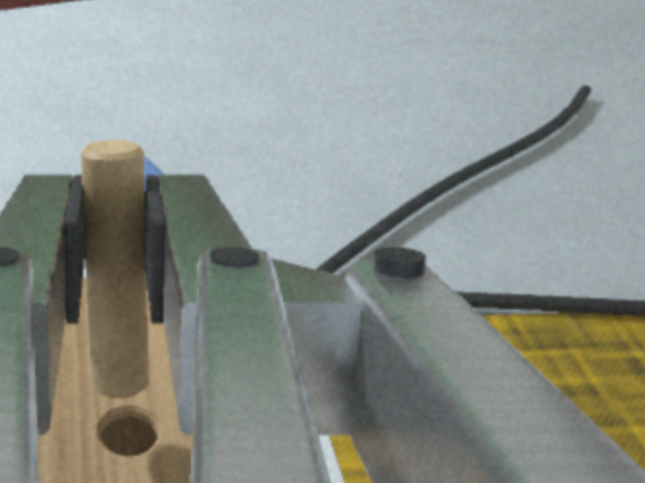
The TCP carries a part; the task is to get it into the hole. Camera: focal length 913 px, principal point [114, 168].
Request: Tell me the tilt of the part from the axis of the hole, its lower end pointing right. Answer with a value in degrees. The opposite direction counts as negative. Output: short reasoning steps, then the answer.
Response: Lower end at [120, 385]
30 mm back along its center line: [113, 191]
If it were straight, that would be at [119, 221]
The difference has a component of 6.2 px left
At about 7.49 px/mm, that's 6.2 / 7.49 = 0.8 mm
Its back end leans asin(0.8 / 30) = 2° that way, so its lower end points right
Answer: 2
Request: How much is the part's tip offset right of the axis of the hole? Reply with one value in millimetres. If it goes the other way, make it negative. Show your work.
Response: Lower end at [120, 385], hole at [129, 430]
Gap along the axis ≈ 9.5 mm
Pushed straight in, it lands at [120, 429]
Its miss has a component of 8.9 px left
Scale that way ≈ 6.55 px/mm
Offset = 8.9 / 6.55 = 1.4 mm
Answer: -1.4
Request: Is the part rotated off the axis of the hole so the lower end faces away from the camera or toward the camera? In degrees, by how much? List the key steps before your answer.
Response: If it were straight, the part would be seen about 44° from end-on
It's seen about 60° from end-on
Its back end leans 60 - 44 = 16° away from the camera, so its lower end points toward the camera
Answer: Toward, 16 degrees
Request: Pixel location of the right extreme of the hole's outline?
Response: [158, 430]
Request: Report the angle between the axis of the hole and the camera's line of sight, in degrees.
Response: 41 degrees
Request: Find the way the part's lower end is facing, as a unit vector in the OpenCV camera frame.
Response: [0.03, 0.96, 0.28]
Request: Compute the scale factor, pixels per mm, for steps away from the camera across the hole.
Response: 5.1
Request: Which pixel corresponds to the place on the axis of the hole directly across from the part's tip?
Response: [129, 386]
